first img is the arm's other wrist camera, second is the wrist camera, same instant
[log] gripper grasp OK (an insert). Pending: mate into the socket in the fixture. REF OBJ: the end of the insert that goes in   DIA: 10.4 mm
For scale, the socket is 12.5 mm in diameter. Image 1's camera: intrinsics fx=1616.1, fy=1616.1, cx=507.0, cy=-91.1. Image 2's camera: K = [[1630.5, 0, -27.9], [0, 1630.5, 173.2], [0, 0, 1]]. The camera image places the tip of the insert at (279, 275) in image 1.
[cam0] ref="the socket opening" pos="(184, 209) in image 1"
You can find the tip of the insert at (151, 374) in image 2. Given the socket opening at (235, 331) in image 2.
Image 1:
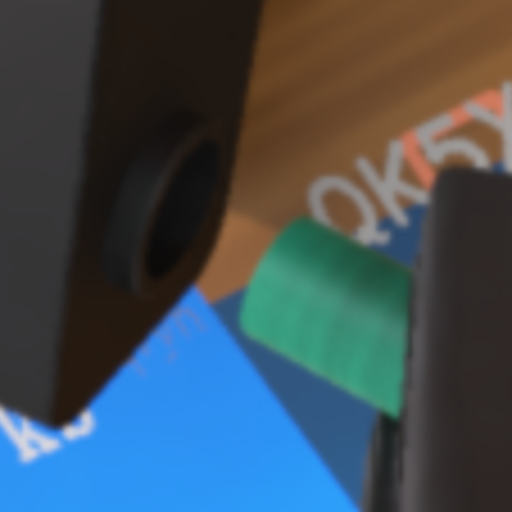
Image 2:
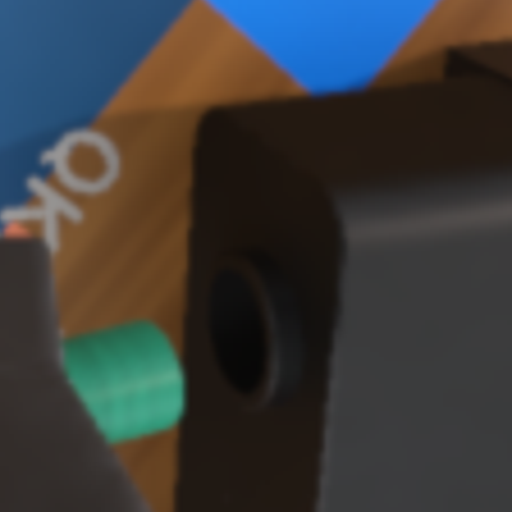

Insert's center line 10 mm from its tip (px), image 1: (385, 331)
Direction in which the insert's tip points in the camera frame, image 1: [-0.87, -0.37, 0.33]
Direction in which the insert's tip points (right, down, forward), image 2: [0.89, -0.17, 0.42]
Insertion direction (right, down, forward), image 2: [0.95, -0.12, 0.29]
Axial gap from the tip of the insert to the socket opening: 1.07 cm
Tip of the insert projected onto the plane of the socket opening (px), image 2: (254, 356)
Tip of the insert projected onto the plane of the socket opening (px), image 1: (161, 227)

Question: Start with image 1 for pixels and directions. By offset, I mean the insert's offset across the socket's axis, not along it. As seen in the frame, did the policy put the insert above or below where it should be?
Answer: Below

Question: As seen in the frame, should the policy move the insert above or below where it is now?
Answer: Above

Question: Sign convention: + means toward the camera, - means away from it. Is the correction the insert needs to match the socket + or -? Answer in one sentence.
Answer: The correction is -.

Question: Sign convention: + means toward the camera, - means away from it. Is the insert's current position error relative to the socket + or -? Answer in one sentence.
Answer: The error is +.

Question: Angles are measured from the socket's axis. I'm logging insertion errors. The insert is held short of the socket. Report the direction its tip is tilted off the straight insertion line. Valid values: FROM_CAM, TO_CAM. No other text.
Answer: FROM_CAM

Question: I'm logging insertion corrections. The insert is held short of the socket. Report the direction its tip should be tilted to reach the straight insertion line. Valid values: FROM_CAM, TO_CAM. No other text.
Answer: TO_CAM

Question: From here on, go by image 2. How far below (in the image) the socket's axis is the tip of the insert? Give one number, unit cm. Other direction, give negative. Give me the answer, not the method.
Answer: 0.27

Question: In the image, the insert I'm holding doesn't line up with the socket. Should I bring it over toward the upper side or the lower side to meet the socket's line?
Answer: upper
